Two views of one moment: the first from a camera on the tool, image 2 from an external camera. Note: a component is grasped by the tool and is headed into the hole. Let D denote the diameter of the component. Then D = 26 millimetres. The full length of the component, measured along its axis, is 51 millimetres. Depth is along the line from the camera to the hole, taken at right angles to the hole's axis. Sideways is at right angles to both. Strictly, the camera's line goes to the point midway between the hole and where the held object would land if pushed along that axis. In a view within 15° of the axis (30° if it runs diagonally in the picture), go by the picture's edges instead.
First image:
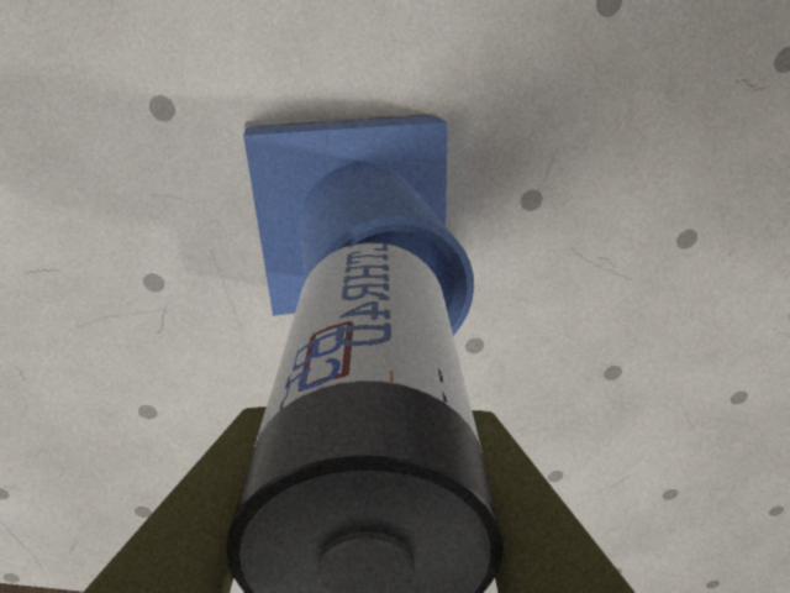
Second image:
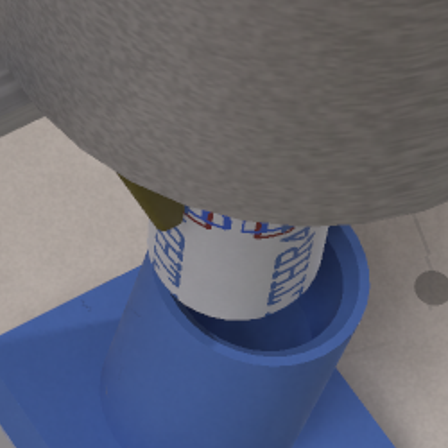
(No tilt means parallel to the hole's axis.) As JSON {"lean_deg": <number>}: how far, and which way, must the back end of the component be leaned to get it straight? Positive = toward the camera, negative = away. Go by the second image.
{"lean_deg": -8}
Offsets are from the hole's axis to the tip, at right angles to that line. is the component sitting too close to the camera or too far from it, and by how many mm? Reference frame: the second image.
too close to the camera, 3 mm
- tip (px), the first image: (372, 309)
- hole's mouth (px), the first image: (393, 297)
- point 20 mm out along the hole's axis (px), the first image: (417, 353)
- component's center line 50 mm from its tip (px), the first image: (366, 562)
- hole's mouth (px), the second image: (261, 267)
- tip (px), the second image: (234, 241)
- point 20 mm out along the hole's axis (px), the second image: (292, 198)
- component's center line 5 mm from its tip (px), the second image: (237, 226)
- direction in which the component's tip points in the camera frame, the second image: [-0.02, 0.46, 0.89]
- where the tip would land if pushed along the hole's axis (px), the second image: (222, 268)
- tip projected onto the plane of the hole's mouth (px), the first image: (365, 289)
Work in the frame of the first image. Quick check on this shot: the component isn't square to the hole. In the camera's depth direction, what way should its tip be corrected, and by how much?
Toward the camera, 4°
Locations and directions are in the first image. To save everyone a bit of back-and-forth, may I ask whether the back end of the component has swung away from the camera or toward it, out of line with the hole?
Toward
